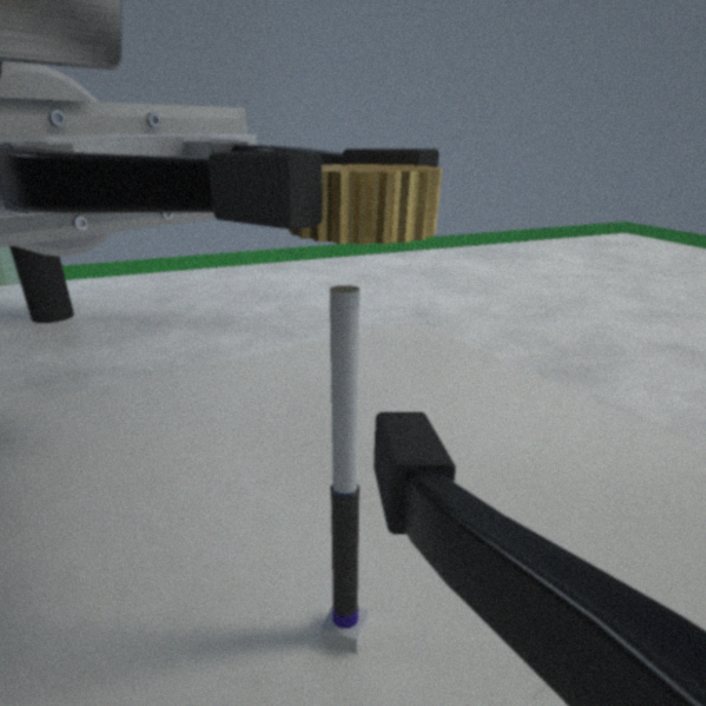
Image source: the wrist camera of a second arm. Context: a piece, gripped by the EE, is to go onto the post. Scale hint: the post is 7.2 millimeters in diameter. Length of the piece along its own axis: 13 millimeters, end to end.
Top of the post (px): (344, 288)
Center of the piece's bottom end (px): (361, 231)
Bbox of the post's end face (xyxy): [329, 285, 359, 292]
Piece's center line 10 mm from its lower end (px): (363, 184)
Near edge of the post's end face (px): (344, 292)
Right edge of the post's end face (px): (359, 288)
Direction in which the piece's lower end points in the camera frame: [0.00, 0.87, 0.49]
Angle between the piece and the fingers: 90°
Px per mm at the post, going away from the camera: 1.1
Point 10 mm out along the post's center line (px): (344, 244)
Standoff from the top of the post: 11.9 mm
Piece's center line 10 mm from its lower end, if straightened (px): (362, 184)
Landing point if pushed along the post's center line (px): (360, 283)
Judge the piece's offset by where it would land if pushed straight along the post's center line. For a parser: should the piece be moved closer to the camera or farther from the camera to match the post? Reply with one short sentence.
It should be moved closer to the camera.
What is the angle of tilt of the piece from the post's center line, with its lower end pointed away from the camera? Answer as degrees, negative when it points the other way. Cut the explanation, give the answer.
0
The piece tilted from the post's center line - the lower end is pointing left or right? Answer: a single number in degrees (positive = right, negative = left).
-1
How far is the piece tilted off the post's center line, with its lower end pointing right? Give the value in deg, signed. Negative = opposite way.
-1
